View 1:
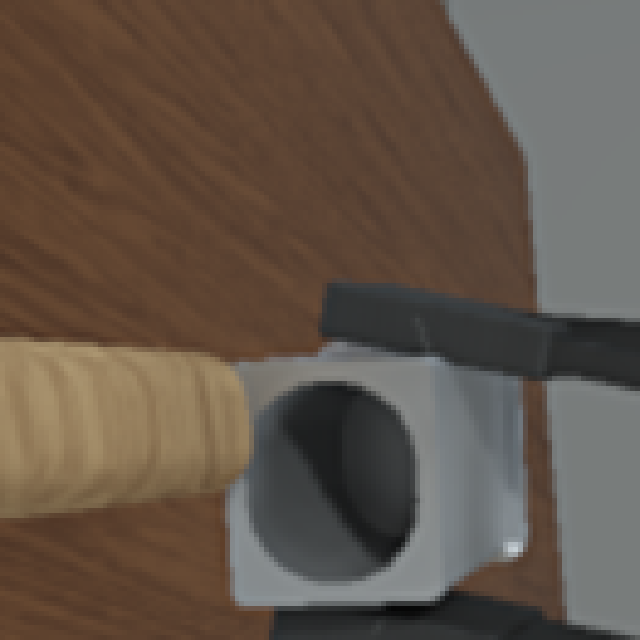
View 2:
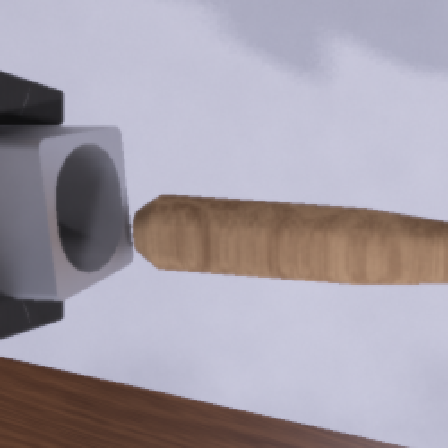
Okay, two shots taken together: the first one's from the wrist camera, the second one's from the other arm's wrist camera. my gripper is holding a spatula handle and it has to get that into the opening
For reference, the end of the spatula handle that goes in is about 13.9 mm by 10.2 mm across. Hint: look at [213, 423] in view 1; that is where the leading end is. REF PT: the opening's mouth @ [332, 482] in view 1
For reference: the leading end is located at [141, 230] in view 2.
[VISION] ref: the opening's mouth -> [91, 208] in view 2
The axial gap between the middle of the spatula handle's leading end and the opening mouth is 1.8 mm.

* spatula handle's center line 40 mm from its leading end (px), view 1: [5, 428]
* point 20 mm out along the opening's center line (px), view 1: [268, 504]
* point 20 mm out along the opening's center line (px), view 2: [209, 211]
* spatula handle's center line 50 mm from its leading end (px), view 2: [417, 250]
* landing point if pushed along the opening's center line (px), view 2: [131, 230]
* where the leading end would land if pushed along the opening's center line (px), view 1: [219, 422]
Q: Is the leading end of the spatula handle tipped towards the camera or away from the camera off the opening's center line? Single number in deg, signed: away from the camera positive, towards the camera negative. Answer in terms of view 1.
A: -2
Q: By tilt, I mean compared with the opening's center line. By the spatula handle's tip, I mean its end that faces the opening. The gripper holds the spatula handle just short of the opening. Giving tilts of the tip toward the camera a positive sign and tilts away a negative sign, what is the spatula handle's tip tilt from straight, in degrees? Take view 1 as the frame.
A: +2°
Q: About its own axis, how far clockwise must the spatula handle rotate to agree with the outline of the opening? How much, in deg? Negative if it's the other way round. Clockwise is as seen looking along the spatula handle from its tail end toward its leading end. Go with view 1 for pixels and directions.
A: +7
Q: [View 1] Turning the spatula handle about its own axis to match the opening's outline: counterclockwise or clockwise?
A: clockwise
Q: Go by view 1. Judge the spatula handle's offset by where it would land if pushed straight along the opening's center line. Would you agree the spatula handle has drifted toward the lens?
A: No
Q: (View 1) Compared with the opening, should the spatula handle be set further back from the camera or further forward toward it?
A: Further forward
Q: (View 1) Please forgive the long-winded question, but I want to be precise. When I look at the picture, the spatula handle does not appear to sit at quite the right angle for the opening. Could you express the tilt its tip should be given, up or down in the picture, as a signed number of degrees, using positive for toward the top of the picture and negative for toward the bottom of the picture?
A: +4°
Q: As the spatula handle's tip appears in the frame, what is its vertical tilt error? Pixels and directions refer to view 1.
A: Tip tilted down
